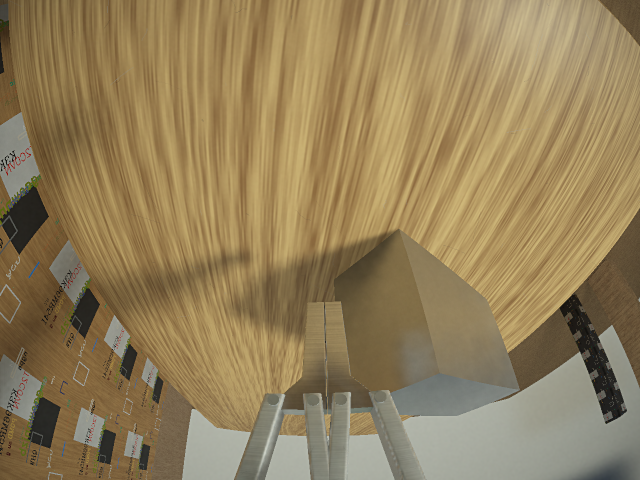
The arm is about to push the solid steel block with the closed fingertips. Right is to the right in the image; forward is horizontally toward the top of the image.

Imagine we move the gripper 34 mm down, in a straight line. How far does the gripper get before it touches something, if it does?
All the way

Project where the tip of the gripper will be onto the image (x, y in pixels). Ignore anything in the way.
(323, 257)

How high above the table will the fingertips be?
23 mm

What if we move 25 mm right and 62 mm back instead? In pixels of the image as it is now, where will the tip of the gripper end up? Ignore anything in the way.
(361, 356)

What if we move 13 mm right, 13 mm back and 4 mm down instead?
(348, 314)

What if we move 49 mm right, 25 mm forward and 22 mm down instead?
(423, 238)

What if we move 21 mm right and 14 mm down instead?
(365, 283)
